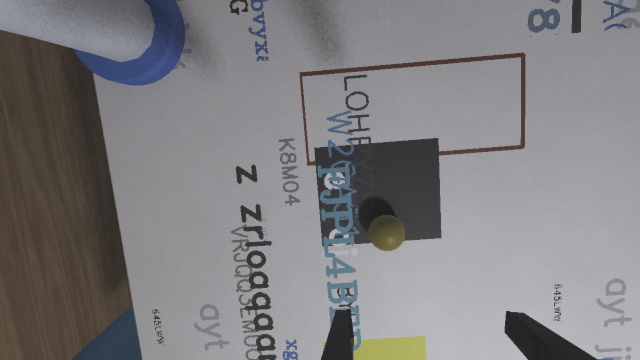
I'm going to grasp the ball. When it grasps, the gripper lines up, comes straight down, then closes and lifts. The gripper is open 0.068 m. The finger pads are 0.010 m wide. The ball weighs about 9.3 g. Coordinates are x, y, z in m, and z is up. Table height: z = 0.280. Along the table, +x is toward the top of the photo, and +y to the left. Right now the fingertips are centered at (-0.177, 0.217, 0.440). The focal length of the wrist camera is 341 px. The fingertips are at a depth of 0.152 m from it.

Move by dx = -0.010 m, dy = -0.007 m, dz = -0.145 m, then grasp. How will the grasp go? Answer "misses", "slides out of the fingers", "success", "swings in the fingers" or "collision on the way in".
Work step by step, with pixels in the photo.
Open fingertips: (347, 238) and (426, 239)
Their height above the table: 0.015 m
Way in: clear.
The fingers overlap it by 0.016 m from their tips.
Width at the pads: 0.030 m
Once gripped, the pads press on it head-on.
Weight: about 9.3 g
Center of mass: (386, 232), 0.006 m horizontally from the middle of where it's gripped
The pads can hold that.
Answer: success

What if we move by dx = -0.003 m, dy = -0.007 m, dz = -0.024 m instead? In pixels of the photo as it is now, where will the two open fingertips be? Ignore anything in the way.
(360, 299) and (493, 300)

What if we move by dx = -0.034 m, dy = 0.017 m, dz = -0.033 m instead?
(316, 342) and (438, 344)

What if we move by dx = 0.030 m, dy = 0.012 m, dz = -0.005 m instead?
(322, 250) and (475, 251)

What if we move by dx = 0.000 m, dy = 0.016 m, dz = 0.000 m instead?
(315, 318) and (468, 320)

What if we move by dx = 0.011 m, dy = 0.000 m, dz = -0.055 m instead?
(345, 251) and (459, 252)

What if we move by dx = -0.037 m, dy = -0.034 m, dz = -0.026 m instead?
(409, 357) and (538, 359)

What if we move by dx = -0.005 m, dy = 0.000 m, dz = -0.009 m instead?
(349, 317) and (493, 319)
